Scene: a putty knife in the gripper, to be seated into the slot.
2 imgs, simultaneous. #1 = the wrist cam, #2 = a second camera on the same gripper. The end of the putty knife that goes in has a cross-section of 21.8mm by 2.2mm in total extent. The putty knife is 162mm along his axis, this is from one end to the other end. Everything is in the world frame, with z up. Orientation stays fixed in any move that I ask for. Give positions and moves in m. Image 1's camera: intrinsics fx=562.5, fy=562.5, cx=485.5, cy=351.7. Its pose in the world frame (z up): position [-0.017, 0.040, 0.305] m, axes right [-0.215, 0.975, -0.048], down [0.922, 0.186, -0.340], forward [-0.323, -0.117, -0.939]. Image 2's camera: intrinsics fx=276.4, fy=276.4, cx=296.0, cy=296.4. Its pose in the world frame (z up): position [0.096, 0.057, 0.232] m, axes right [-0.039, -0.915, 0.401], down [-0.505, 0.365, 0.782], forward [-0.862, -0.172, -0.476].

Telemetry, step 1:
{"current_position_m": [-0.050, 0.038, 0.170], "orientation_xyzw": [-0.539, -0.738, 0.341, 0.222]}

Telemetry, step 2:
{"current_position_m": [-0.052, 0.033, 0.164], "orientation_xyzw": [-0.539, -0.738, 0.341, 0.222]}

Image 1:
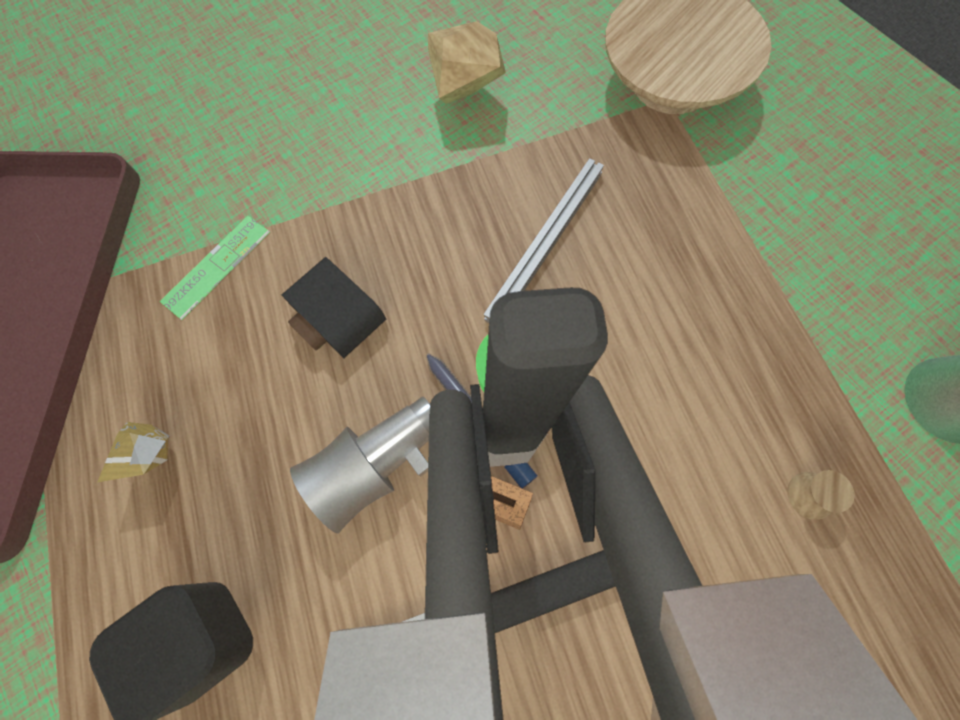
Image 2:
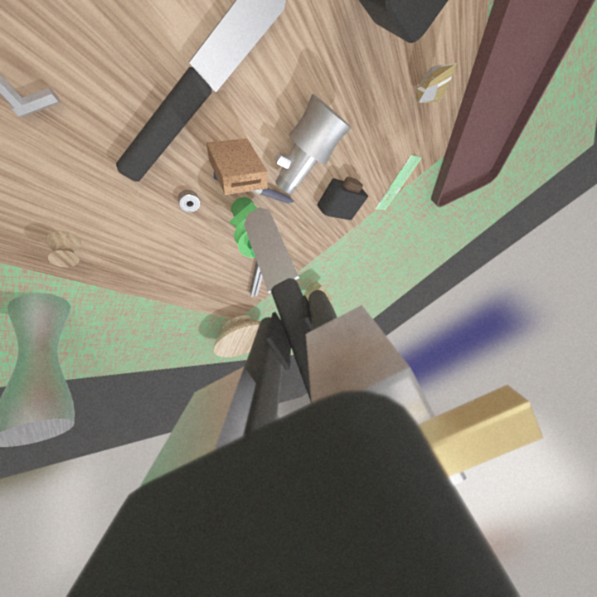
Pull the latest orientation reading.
[-0.539, -0.738, 0.341, 0.222]
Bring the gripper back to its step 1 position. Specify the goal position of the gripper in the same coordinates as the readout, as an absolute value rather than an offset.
[-0.050, 0.038, 0.170]
